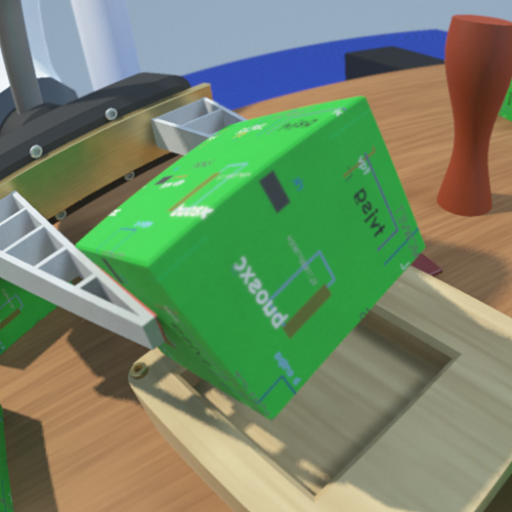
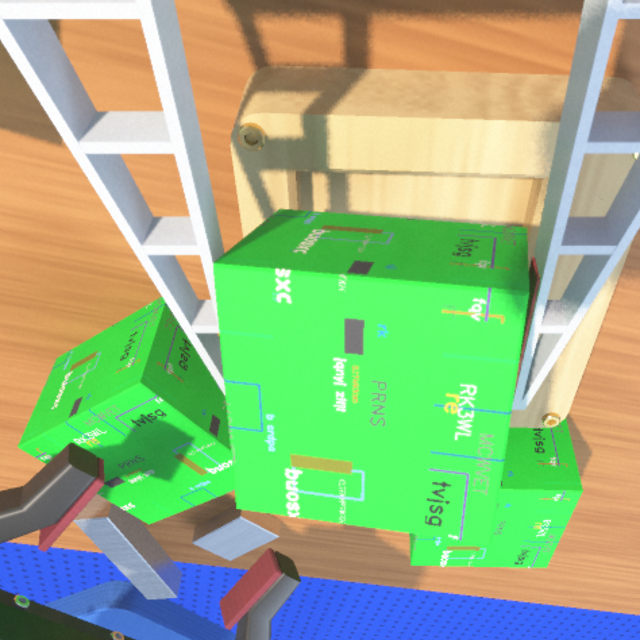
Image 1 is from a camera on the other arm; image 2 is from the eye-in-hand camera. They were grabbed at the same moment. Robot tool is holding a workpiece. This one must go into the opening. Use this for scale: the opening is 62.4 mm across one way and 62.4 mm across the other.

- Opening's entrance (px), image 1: (312, 362)
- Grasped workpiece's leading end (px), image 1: (281, 304)
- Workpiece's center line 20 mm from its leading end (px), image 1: (244, 246)
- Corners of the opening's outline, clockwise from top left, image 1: (177, 370), (313, 273), (453, 354), (314, 493)
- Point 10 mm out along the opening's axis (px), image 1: (309, 340)
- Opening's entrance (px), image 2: (411, 278)
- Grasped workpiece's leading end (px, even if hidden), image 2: (395, 331)
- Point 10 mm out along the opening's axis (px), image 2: (412, 301)
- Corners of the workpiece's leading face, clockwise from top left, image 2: (283, 210), (524, 229), (495, 438), (291, 414)
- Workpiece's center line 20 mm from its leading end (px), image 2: (381, 366)
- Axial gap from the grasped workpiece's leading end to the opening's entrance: 0.026 m
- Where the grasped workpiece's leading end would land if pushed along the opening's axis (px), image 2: (394, 268)
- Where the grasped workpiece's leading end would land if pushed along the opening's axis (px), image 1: (293, 366)
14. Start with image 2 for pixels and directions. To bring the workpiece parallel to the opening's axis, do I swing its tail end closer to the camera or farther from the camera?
Farther
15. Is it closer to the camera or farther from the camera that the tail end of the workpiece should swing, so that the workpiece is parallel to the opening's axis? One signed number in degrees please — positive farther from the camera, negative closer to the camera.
+19
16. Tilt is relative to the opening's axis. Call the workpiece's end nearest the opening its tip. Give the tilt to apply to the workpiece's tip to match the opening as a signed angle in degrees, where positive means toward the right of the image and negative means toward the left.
-9°
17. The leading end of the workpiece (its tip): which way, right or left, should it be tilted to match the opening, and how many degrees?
Left, 9°
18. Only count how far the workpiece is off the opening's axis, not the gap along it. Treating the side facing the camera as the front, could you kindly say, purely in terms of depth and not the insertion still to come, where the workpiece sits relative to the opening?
In front of it
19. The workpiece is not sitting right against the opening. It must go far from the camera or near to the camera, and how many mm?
Far from the camera, by 4 mm.
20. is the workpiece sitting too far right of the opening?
no
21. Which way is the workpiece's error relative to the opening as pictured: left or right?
Left
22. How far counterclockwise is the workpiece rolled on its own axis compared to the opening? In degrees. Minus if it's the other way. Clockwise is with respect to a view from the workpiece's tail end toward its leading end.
+2
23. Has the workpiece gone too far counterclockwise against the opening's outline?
Yes
